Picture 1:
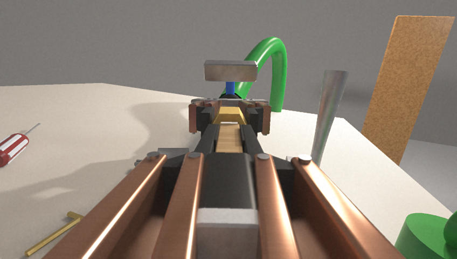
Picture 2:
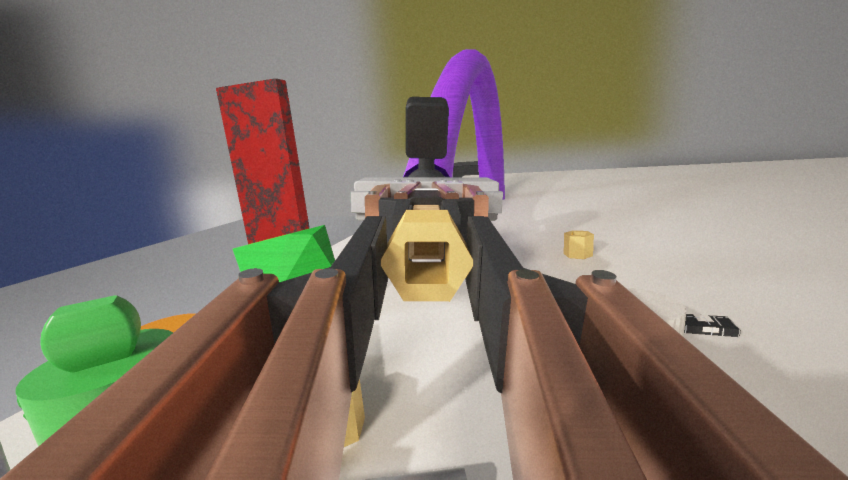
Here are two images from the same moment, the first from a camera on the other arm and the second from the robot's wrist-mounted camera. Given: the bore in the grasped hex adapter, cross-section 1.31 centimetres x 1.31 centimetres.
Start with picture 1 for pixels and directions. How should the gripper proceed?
It's lined up and straight, so guide it straight on.
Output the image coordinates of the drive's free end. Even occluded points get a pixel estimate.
[229, 131]
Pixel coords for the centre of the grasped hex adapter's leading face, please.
[229, 131]
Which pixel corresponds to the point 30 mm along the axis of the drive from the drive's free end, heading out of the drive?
[229, 119]
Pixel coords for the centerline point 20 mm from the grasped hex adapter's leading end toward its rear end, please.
[229, 123]
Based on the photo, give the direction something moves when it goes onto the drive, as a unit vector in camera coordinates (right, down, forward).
[-0.01, 0.31, -0.95]
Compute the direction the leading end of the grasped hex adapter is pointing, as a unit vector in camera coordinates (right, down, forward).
[-0.01, 0.31, -0.95]
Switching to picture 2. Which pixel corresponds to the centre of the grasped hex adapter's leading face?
[426, 243]
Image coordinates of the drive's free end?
[426, 243]
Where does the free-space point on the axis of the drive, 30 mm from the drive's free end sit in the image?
[426, 270]
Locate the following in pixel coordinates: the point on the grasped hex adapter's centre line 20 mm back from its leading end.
[426, 259]
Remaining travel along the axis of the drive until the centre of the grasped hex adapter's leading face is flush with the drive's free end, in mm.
0.2 mm
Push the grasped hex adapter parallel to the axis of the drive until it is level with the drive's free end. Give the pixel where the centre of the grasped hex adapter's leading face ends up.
[426, 243]
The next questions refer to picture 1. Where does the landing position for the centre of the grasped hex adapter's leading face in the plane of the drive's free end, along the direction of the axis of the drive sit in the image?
[229, 131]
